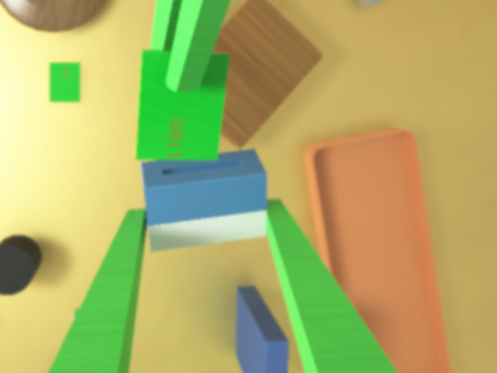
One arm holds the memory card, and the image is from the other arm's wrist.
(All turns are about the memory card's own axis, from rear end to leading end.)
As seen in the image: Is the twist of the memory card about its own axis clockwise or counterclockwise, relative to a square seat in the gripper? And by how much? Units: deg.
Clockwise, 21.8 degrees
